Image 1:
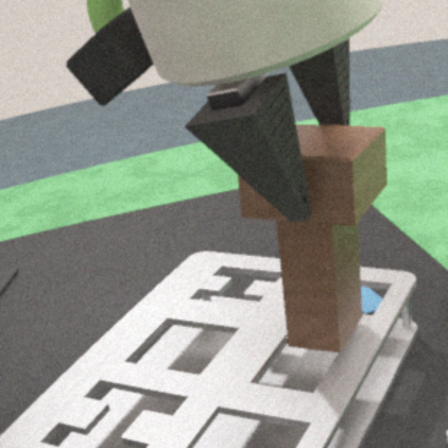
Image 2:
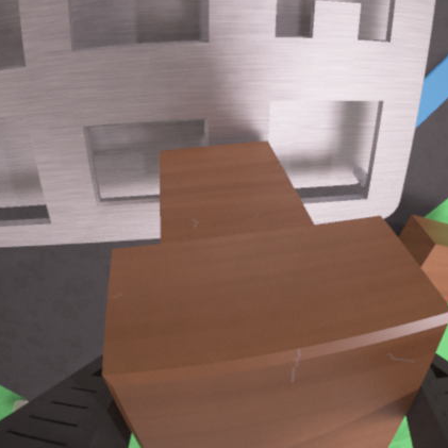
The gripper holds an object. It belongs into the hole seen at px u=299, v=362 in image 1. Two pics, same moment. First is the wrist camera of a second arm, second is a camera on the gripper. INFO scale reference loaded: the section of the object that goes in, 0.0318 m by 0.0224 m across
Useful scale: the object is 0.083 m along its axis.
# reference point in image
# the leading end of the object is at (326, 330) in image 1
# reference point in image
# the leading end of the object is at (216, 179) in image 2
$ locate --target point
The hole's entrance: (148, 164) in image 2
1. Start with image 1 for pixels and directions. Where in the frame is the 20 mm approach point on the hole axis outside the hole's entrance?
(294, 319)
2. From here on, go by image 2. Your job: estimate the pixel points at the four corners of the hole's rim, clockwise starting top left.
(86, 129), (204, 121), (207, 196), (99, 203)
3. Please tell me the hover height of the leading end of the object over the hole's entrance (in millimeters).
3.4 mm
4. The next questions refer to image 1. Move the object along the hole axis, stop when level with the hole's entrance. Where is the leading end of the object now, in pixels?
(327, 337)
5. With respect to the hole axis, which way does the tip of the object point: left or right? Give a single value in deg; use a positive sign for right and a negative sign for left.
-1
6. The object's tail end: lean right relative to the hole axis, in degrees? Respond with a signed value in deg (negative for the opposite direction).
1
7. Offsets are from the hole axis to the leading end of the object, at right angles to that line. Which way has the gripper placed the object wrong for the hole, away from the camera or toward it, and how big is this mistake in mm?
Away from the camera, 16.6 mm.
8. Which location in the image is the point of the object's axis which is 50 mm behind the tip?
(318, 220)
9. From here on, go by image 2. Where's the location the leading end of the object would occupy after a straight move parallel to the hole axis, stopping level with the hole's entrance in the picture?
(215, 173)
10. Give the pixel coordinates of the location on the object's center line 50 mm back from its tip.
(246, 295)
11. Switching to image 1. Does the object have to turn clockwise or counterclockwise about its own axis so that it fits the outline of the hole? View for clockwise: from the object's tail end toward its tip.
clockwise
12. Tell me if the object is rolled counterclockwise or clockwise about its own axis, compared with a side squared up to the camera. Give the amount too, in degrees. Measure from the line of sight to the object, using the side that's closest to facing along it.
clockwise, 21 deg
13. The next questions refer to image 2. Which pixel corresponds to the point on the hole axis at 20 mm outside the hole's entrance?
(144, 198)
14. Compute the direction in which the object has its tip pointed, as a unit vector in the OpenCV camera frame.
[-0.24, -0.50, 0.83]
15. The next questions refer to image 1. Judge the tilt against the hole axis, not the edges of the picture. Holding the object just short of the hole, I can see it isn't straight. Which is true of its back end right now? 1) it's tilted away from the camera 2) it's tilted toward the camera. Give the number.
1
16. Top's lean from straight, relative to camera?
2° away from the camera.
